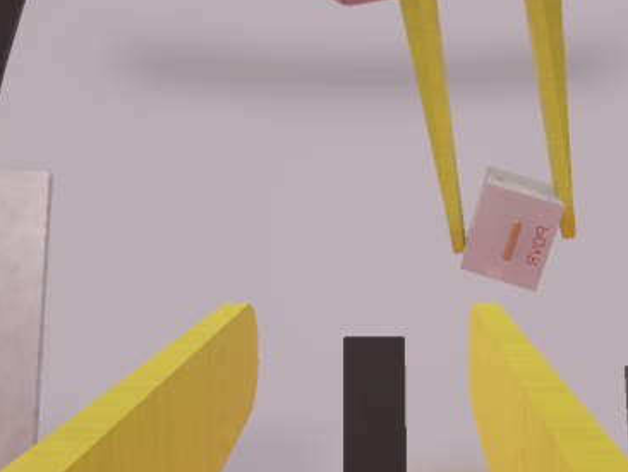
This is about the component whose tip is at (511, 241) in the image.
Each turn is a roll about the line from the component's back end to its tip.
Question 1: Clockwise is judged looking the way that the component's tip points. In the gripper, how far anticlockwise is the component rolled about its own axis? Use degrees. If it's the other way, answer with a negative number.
25
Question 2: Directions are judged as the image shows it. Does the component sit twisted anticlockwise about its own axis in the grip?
No
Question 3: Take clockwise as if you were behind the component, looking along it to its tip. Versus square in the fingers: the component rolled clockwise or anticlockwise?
Anticlockwise
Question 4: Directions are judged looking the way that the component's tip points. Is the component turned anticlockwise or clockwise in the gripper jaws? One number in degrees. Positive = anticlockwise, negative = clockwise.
25
